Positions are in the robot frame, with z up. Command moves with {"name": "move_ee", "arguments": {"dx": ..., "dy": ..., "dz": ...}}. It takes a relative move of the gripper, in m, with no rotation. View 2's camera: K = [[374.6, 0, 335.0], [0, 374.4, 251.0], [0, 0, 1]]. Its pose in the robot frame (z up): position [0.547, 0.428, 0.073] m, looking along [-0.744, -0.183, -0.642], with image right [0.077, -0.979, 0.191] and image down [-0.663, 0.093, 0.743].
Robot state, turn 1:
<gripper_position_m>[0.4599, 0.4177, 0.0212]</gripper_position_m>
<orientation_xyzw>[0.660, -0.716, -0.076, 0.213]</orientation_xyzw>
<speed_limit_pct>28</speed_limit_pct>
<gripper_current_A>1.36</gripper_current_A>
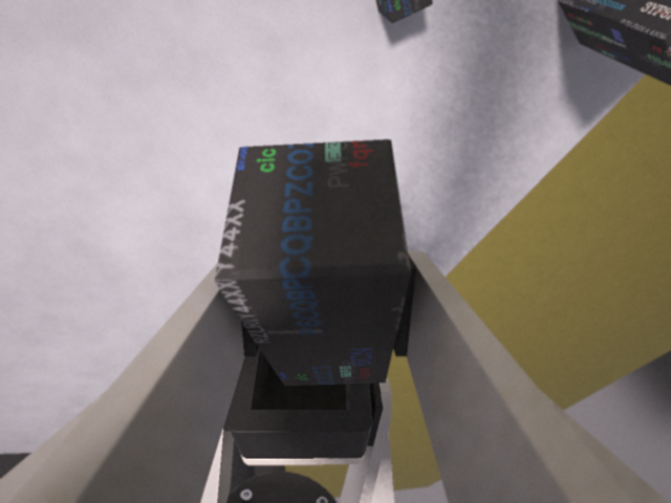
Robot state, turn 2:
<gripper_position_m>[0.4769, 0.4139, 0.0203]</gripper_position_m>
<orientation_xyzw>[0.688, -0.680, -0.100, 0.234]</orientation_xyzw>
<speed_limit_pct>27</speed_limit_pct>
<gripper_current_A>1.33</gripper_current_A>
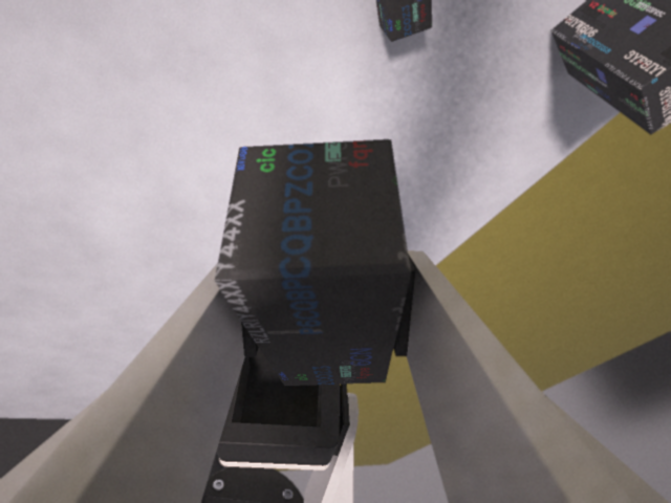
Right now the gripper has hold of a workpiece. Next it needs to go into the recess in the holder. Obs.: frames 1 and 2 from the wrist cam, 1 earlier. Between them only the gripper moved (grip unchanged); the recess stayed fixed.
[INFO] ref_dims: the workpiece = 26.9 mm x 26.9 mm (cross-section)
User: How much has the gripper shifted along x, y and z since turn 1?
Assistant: [0.0170, -0.0038, -0.0009]
